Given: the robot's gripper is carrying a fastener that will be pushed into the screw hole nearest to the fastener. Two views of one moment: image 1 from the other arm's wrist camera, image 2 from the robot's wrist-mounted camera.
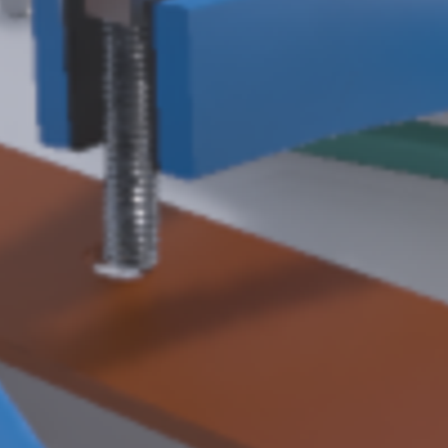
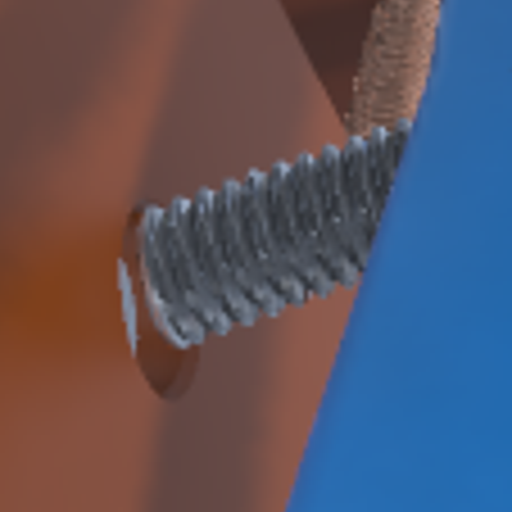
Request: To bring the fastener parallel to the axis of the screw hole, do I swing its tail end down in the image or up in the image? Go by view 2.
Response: down
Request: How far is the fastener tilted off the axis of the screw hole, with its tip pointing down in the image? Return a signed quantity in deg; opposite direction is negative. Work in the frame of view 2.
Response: 4.8
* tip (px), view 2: [160, 279]
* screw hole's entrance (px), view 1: [119, 259]
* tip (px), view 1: [131, 258]
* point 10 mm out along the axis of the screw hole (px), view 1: [126, 180]
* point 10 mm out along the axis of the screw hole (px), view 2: [393, 235]
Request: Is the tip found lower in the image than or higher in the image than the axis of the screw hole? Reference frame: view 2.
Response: higher
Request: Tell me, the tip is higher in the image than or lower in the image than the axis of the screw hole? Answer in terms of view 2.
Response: higher
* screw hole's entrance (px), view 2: [162, 297]
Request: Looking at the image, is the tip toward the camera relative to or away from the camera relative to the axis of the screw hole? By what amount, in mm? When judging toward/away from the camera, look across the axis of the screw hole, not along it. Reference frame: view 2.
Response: toward, 1.2 mm
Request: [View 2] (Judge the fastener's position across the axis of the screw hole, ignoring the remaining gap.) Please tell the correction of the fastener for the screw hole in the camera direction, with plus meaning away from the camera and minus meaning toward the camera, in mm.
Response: +1.2 mm
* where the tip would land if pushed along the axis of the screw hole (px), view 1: [130, 262]
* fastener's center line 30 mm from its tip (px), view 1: [131, 22]
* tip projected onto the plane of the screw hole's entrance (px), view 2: [148, 283]
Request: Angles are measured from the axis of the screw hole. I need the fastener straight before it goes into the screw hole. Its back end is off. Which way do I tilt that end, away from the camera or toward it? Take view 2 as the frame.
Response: Toward the camera.
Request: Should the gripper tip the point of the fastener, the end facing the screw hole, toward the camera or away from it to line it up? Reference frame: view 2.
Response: Away from it
